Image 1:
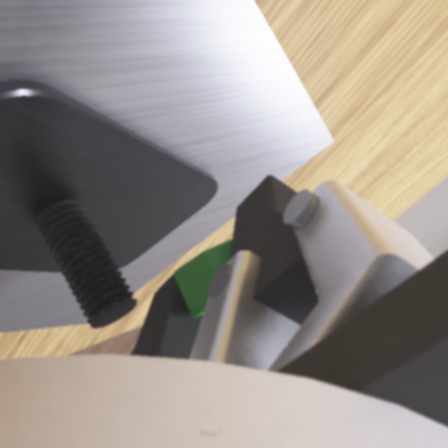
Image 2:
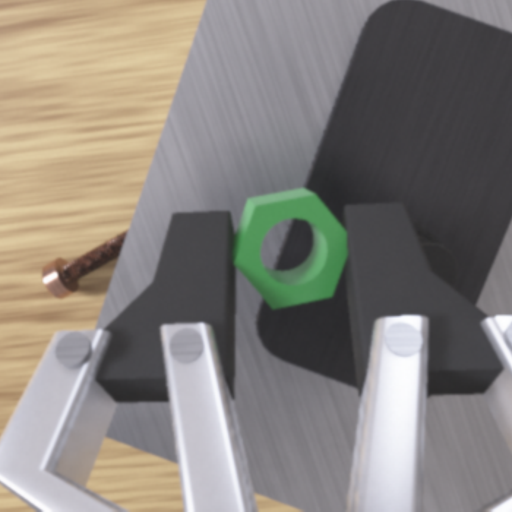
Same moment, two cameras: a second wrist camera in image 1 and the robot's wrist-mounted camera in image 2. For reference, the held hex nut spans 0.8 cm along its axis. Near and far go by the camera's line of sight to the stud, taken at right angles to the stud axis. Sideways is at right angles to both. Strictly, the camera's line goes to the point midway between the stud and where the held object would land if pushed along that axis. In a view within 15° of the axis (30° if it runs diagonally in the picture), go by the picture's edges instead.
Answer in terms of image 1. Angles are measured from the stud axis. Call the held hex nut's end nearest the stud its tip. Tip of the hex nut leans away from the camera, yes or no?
No

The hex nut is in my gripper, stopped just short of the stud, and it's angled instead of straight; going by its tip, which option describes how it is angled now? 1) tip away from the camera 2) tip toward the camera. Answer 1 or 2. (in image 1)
2

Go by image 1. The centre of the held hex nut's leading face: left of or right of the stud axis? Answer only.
Right

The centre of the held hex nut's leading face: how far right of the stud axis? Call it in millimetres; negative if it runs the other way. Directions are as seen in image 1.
22

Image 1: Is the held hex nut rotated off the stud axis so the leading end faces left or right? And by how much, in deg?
Right, 7°

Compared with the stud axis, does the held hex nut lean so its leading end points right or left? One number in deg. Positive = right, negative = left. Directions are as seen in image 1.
7

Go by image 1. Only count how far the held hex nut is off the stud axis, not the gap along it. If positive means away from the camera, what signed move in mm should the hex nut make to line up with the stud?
+12 mm

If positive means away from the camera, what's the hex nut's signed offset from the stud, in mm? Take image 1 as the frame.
-12 mm

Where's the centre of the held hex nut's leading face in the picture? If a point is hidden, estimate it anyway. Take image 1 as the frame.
(221, 250)

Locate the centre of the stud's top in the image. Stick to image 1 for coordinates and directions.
(115, 315)

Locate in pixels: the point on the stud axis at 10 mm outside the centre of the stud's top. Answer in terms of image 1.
(140, 361)

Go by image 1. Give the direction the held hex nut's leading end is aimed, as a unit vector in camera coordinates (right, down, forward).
[-0.43, -0.89, 0.16]

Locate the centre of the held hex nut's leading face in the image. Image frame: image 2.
(283, 240)

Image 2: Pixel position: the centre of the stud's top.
(429, 270)

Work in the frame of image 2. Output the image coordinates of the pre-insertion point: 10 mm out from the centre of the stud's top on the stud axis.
(446, 289)

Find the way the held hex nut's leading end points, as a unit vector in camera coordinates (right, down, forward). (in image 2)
[-0.13, -0.07, 0.99]

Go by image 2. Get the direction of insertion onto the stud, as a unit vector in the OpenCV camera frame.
[0.06, -0.10, 0.99]

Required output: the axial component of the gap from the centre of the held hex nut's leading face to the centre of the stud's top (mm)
3 mm

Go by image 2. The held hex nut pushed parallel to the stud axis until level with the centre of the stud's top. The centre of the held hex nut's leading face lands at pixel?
(283, 236)

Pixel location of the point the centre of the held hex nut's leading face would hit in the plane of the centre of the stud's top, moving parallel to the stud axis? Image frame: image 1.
(211, 235)

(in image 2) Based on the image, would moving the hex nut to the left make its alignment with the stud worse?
Yes
